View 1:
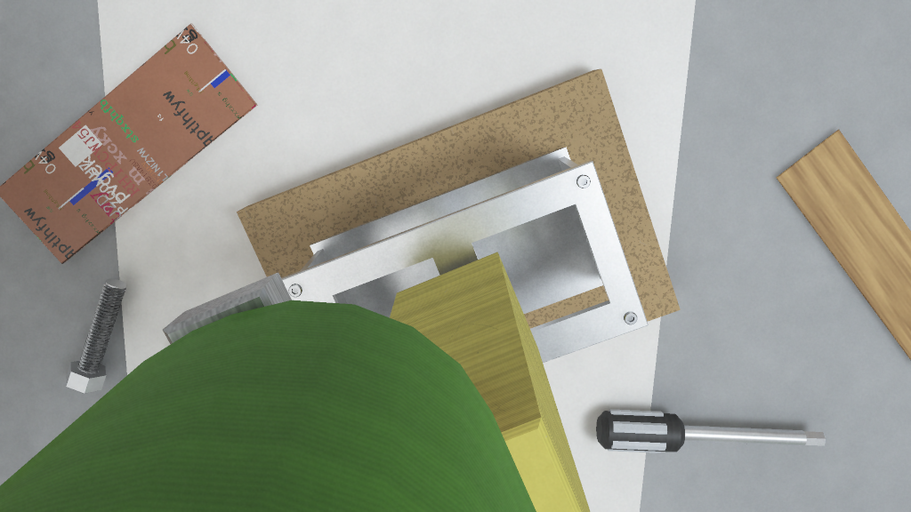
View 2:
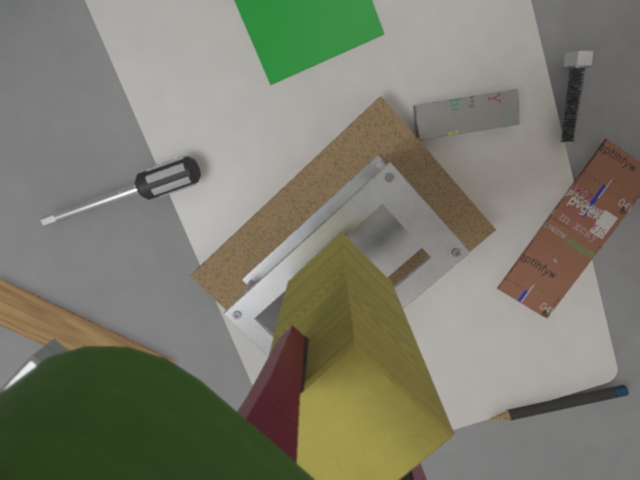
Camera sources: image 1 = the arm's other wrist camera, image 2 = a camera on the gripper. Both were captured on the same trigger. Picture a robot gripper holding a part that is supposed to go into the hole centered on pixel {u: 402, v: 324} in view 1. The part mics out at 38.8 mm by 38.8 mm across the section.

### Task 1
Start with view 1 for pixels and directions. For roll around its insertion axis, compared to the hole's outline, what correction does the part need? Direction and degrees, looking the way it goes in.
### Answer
Clockwise 2°
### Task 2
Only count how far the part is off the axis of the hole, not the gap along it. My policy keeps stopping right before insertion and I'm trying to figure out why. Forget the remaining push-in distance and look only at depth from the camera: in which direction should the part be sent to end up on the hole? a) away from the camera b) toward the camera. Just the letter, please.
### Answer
a
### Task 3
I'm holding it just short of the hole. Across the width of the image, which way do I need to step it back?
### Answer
To the left.
